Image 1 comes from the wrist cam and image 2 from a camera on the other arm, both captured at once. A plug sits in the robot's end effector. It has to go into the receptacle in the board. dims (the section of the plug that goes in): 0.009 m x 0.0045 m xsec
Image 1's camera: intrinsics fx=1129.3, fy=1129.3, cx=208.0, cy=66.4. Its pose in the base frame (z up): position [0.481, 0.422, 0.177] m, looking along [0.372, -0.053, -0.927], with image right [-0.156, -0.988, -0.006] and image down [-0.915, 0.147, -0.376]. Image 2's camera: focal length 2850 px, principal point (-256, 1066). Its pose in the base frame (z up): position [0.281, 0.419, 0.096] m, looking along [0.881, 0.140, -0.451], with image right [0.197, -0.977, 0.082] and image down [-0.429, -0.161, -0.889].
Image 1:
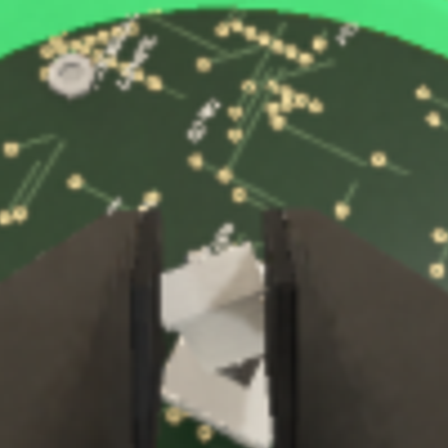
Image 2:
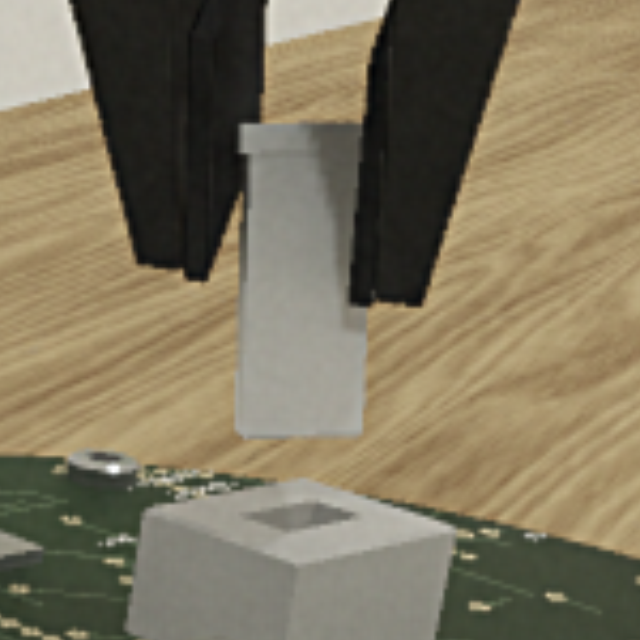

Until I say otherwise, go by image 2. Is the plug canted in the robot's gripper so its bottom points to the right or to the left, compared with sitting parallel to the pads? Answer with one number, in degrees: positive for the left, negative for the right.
-8.7
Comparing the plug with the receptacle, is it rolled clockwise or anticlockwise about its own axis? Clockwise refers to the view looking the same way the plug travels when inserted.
Clockwise
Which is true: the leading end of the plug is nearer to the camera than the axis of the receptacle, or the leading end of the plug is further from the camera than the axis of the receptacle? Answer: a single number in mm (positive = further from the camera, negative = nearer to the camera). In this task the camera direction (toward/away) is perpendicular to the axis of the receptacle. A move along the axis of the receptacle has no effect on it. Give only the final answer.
-0.6
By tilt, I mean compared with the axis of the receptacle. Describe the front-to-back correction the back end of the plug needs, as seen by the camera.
Leaning toward the camera
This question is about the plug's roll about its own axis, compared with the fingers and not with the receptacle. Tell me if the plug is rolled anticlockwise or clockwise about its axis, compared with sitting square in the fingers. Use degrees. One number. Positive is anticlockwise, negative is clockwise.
17.3
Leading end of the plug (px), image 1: (238, 342)
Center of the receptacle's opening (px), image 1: (247, 343)
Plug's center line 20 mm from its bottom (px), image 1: (211, 291)
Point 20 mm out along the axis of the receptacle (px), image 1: (252, 315)
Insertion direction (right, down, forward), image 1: [0.01, 0.38, 0.93]
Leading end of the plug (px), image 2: (297, 435)
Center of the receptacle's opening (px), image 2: (301, 516)
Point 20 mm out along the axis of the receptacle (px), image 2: (347, 251)
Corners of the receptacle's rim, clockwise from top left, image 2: (238, 515), (314, 500), (364, 516), (288, 532)
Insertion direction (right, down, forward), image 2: [-0.08, 0.89, 0.45]
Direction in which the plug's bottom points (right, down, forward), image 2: [0.02, 0.95, 0.31]
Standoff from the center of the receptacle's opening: 6.2 mm
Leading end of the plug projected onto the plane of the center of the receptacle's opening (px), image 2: (283, 515)
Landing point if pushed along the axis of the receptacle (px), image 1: (237, 350)
